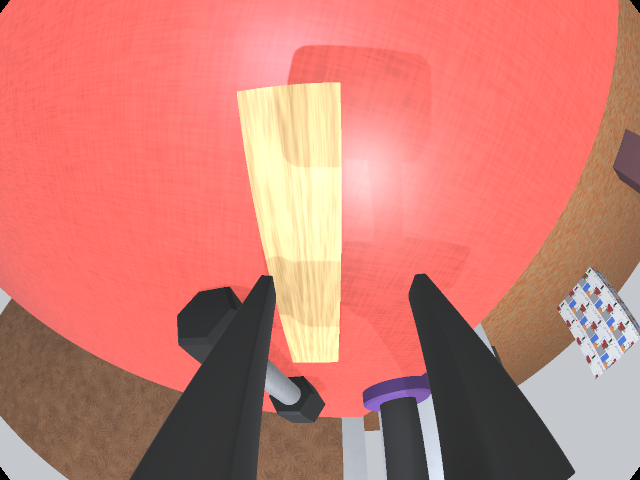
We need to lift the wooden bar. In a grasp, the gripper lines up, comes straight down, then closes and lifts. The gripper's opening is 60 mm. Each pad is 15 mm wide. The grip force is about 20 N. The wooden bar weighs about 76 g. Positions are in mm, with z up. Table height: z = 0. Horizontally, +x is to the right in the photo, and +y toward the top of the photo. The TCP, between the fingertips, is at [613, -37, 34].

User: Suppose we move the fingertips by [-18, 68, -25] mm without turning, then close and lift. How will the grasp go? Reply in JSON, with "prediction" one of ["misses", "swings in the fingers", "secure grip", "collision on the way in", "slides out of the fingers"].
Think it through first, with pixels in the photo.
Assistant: Open fingertips: [226, 112] and [379, 108]
Their height above the table: 9 mm
Way in: clear.
The fingers overlap it by 11 mm from their tips.
Width at the pads: 34 mm
Once gripped, the pads press on it head-on.
Weight: about 76 g
Center of mass: [306, 270], 81 mm horizontally from the middle of where it's gripped
The pads can hold that.
Answer: {"prediction": "secure grip"}
